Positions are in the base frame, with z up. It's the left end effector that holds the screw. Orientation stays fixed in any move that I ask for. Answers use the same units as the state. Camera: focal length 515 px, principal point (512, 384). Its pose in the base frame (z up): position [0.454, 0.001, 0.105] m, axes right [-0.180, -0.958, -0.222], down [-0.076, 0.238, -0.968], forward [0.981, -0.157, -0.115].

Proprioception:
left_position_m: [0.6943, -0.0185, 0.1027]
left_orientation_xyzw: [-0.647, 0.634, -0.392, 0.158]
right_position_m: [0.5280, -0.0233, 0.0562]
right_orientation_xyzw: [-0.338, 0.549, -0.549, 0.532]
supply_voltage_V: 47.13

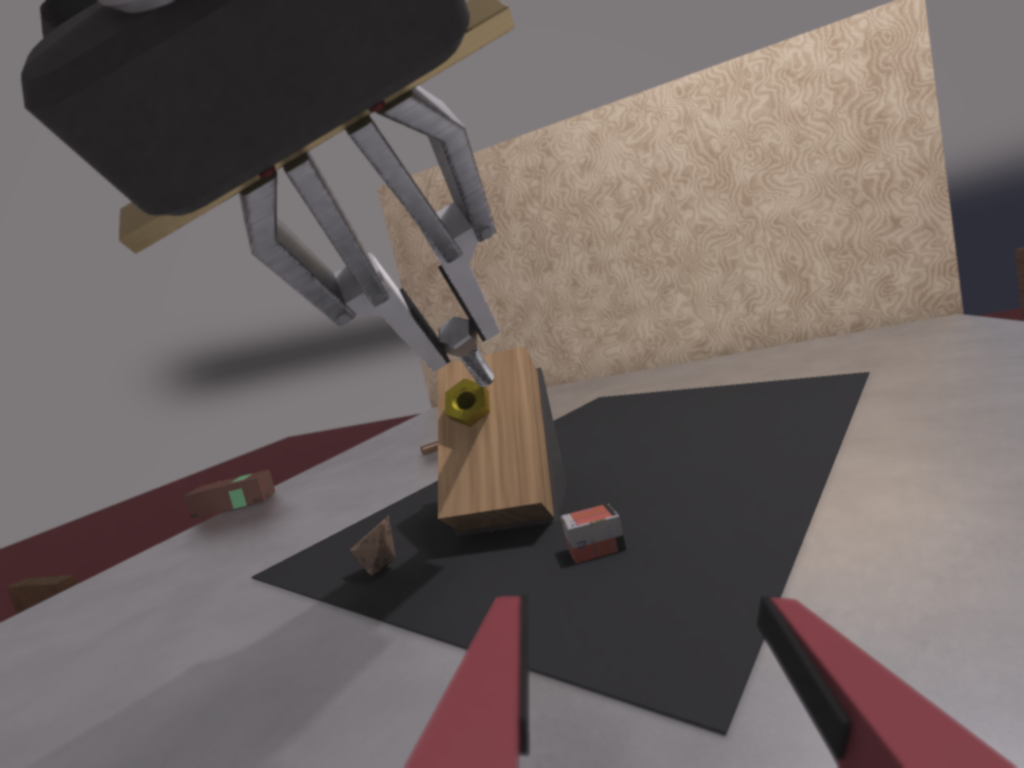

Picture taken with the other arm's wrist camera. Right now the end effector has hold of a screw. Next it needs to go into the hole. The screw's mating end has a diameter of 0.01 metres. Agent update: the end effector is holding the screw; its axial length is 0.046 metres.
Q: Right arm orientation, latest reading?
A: [-0.338, 0.549, -0.549, 0.532]
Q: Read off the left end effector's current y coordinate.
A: -0.0185
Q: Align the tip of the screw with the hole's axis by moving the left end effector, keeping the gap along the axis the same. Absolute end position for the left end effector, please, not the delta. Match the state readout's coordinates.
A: [0.6950, -0.0045, 0.0970]
